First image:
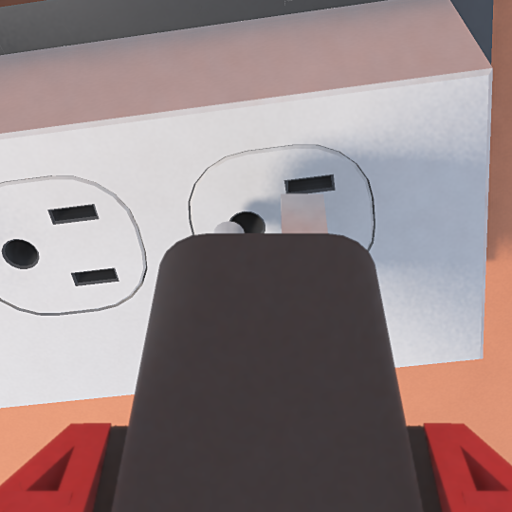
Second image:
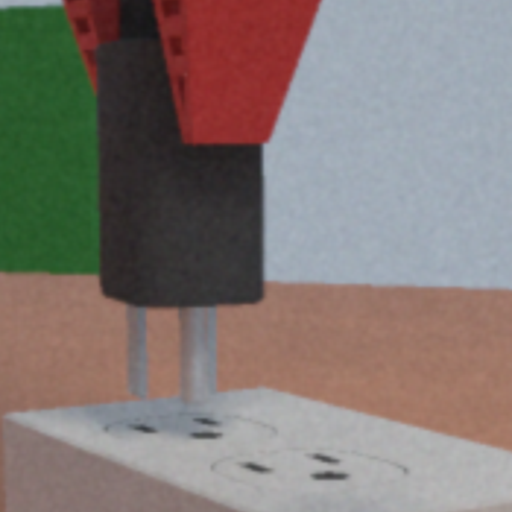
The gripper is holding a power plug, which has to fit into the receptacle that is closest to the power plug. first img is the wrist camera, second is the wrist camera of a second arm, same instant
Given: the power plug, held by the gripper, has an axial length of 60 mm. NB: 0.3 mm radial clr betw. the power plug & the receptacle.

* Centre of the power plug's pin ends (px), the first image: (267, 232)
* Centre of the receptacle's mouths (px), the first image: (282, 223)
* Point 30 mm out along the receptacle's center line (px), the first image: (286, 348)
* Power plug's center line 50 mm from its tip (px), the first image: (267, 507)
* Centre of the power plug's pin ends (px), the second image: (182, 398)
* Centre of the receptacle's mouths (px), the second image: (189, 430)
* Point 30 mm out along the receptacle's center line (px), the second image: (187, 258)
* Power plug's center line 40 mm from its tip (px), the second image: (179, 163)
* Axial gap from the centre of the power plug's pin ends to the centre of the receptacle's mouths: 6.2 mm
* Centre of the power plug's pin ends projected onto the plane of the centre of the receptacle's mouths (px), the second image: (182, 433)
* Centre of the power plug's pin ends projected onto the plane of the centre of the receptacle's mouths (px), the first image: (267, 211)

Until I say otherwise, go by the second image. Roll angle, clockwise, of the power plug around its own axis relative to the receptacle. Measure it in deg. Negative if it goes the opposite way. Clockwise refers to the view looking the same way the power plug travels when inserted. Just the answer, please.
+8.1

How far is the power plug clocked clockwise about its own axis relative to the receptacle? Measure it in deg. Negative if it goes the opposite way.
+8.1

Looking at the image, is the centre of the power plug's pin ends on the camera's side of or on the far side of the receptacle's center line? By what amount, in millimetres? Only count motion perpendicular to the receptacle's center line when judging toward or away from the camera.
Camera's side, 3.1 mm

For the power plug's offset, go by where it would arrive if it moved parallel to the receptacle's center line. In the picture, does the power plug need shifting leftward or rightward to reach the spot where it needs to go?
It needs shifting rightward.

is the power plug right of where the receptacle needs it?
no

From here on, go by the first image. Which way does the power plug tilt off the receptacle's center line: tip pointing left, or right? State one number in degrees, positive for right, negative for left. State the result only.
0.0
